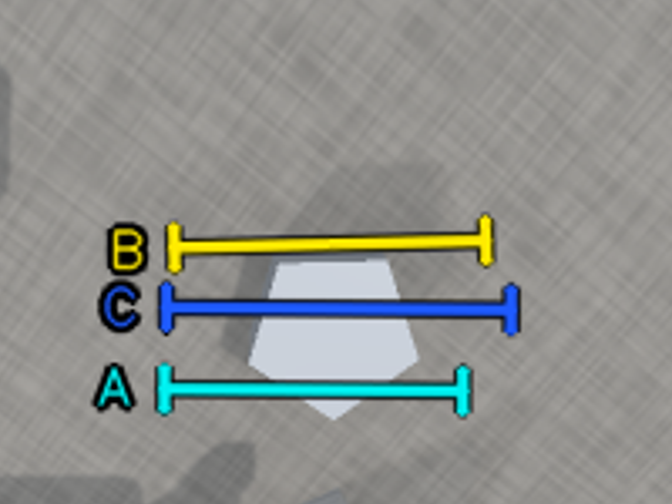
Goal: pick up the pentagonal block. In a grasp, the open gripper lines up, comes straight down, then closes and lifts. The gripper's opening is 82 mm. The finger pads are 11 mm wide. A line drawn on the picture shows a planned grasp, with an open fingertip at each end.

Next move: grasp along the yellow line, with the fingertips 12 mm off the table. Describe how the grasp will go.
It's held firmly, and lifts cleanly.
